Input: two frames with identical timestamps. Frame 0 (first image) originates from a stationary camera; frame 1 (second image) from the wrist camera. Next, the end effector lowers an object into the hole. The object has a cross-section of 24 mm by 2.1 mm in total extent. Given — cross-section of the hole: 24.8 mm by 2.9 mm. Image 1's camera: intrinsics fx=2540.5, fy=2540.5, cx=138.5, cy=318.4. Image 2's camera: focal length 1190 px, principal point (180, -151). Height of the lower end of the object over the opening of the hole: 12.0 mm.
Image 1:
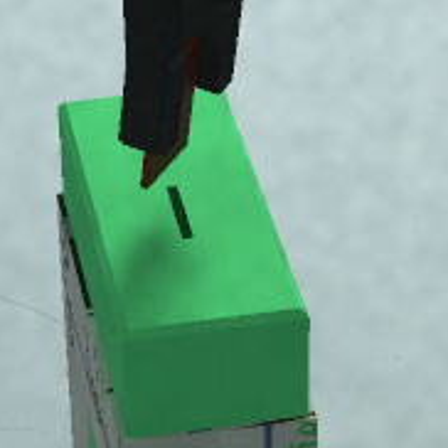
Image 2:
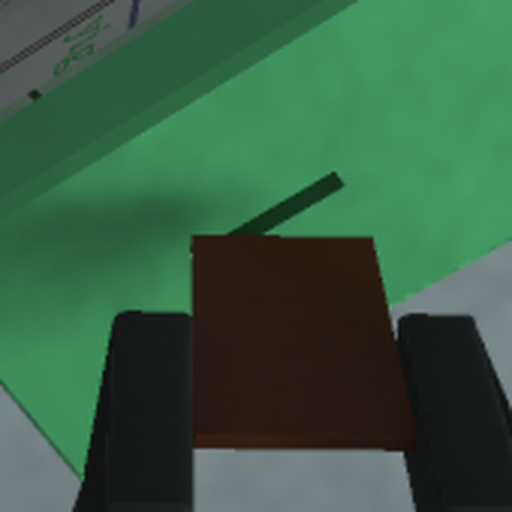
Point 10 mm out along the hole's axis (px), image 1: (178, 179)
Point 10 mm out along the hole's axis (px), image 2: (269, 262)
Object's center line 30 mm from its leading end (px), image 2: (302, 428)
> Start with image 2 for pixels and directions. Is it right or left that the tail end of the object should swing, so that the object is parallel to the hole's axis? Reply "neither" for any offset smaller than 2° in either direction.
neither
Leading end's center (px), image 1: (164, 166)
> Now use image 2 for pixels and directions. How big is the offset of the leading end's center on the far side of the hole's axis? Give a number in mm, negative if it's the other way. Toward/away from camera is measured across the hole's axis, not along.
-5
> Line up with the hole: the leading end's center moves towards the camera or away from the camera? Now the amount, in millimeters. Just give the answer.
Away, 5 mm
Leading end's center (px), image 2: (281, 241)
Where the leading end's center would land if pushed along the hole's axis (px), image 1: (165, 205)
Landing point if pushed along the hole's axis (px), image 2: (276, 192)
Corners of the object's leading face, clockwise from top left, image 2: (190, 233), (372, 235), (371, 248), (190, 246)
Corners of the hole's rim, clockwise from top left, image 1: (165, 186), (176, 185), (194, 237), (182, 239)
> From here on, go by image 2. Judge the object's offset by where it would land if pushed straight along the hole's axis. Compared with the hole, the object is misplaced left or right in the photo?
Right
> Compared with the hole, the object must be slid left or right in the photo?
Left
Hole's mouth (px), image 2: (266, 221)
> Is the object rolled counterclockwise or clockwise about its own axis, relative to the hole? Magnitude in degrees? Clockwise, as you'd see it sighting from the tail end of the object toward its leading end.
Clockwise, 35°
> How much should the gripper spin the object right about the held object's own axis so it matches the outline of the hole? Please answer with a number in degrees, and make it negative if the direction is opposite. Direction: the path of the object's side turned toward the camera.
-35
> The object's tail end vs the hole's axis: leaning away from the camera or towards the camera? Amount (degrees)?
Away, 7°
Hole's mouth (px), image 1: (179, 211)
